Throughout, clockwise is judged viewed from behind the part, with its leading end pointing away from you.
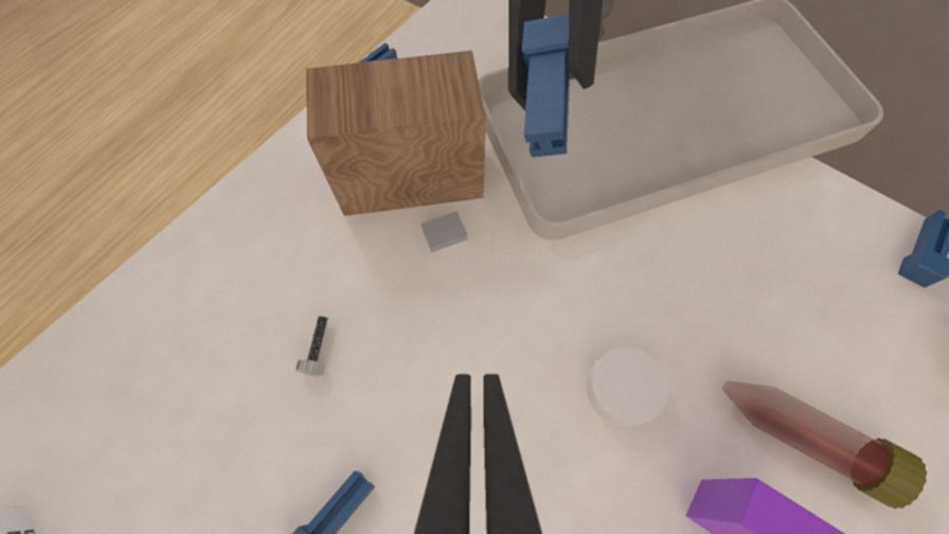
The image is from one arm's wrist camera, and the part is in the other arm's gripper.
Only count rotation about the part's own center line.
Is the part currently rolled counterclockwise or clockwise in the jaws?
counterclockwise
